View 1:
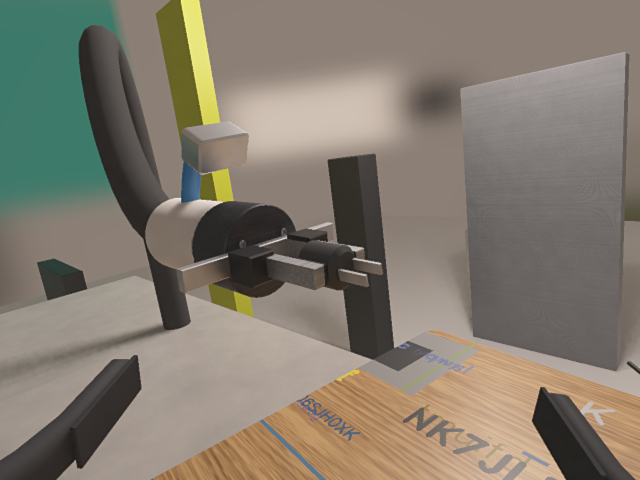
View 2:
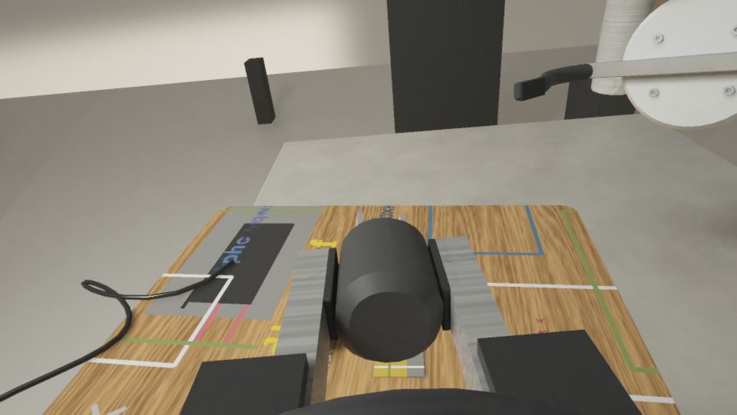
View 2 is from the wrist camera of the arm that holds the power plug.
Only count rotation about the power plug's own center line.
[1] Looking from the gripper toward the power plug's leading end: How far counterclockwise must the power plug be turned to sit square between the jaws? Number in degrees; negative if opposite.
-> 11
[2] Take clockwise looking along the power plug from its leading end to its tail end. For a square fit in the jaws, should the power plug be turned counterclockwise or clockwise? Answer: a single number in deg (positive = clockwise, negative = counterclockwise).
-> 11
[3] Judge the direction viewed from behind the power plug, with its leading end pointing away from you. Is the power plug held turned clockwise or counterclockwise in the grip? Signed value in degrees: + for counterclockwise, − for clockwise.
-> -11
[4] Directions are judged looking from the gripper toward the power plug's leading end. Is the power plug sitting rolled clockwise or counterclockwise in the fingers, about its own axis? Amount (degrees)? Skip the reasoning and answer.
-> 11 degrees clockwise
